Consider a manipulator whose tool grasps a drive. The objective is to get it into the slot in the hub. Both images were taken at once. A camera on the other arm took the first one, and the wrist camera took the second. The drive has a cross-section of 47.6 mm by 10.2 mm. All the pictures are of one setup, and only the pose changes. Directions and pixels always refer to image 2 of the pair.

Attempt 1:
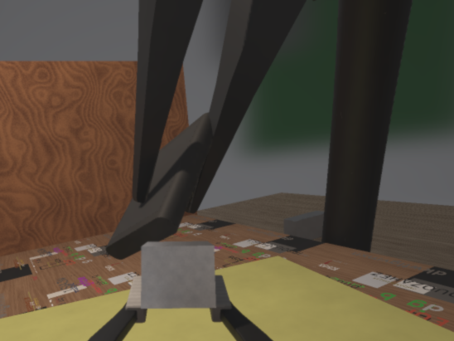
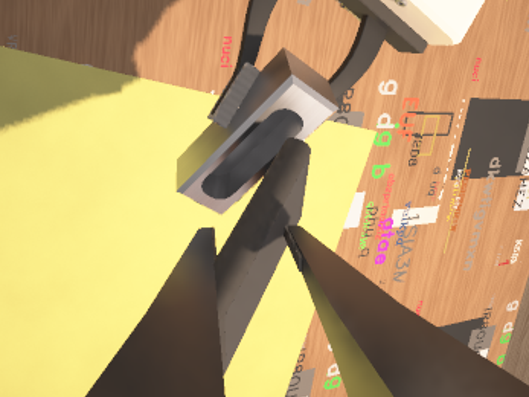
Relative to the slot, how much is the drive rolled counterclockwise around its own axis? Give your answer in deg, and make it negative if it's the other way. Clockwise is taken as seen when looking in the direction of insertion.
38

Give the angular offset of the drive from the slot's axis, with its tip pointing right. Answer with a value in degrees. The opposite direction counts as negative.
31

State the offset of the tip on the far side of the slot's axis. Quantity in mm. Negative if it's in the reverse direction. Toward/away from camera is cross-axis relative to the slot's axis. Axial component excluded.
10.9

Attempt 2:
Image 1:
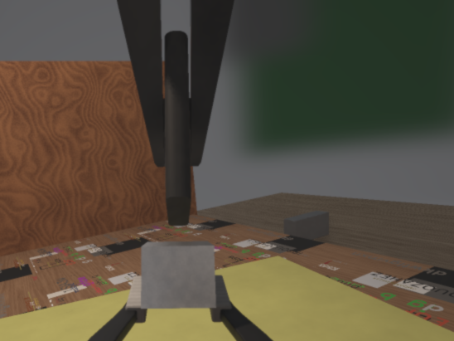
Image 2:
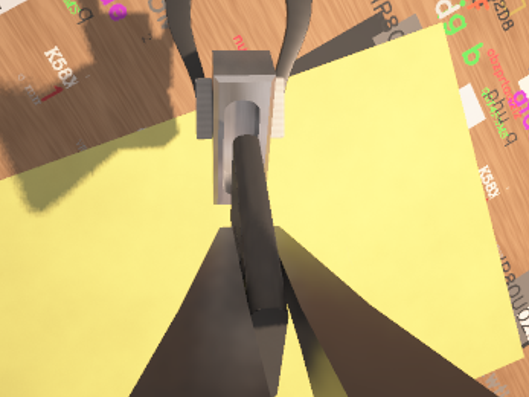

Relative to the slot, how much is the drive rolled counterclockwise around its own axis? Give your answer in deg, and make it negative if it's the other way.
0

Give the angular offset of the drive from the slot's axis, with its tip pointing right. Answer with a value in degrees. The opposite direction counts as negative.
0

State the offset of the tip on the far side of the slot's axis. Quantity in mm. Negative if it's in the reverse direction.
0.0

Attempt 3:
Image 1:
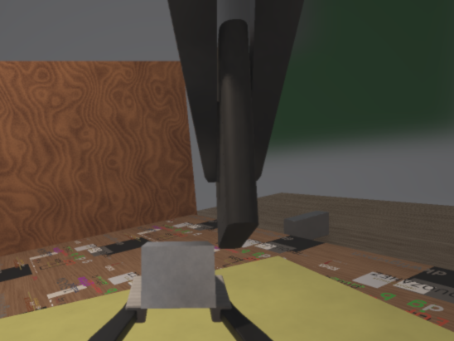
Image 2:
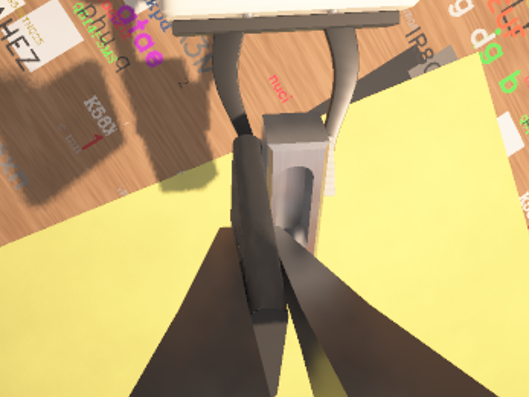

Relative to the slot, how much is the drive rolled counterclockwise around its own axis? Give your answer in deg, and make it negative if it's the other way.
-3

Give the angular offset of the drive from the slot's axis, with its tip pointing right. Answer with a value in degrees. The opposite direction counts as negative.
0

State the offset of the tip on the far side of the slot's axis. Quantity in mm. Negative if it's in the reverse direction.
-25.1
